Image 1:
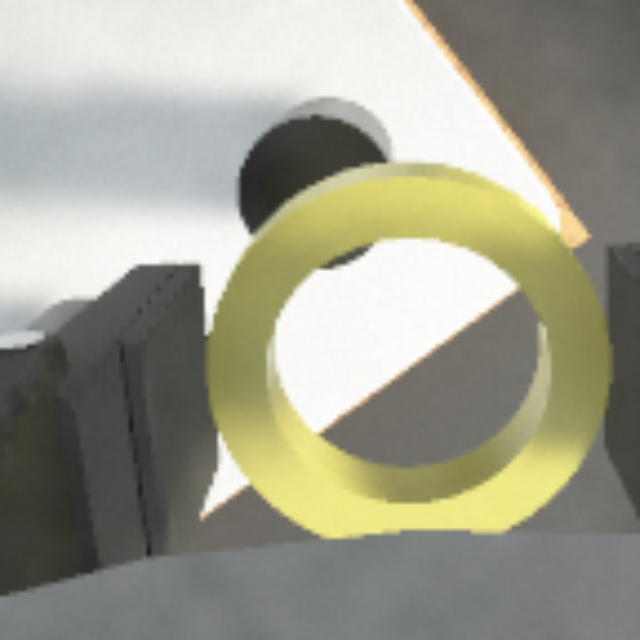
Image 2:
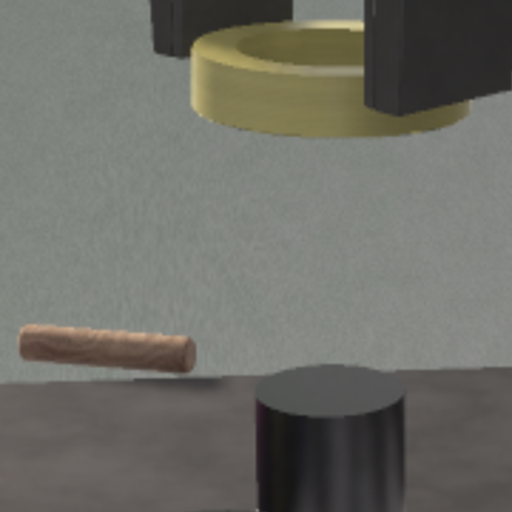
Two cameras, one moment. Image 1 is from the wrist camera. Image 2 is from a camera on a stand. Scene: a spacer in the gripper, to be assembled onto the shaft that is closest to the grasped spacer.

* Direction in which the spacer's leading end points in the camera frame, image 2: [-0.01, 0.95, 0.31]
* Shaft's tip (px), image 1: (315, 193)
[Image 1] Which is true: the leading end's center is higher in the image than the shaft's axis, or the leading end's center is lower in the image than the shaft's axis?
Lower
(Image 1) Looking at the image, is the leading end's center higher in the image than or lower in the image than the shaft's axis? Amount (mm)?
Lower, 11.6 mm
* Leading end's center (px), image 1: (407, 347)
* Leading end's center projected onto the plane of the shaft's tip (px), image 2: (334, 352)
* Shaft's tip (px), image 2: (329, 389)
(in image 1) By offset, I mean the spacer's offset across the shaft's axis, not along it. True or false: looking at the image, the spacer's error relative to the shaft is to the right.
True
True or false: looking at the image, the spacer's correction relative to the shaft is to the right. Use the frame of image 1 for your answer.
False
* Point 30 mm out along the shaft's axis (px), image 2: (326, 206)
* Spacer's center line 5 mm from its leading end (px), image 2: (332, 75)
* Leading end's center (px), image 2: (331, 107)
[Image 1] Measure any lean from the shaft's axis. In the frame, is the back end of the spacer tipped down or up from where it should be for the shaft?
down
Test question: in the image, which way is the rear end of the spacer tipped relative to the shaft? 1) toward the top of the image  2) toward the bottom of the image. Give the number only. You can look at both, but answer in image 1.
2
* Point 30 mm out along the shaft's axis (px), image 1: (299, 231)
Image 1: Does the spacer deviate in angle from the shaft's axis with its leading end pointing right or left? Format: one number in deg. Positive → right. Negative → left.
-0.1
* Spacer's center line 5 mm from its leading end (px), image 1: (408, 362)
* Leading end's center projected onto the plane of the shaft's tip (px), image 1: (404, 268)
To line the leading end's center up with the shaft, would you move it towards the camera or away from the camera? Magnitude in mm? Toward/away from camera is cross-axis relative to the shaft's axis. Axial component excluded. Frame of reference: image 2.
Towards, 17.6 mm
